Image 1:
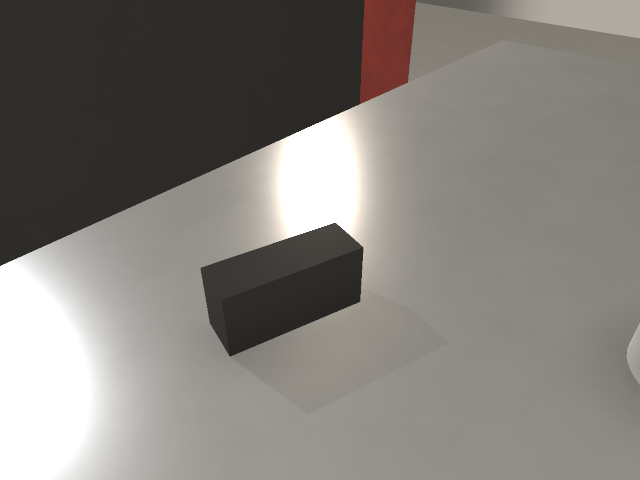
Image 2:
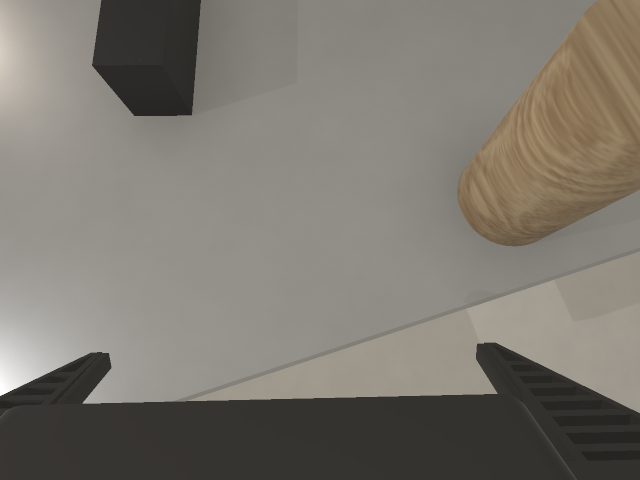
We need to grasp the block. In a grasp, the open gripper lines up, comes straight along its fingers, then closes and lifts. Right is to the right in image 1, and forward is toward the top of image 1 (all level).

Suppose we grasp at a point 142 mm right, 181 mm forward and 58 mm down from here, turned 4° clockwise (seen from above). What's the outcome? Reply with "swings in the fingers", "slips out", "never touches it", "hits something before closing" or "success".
success
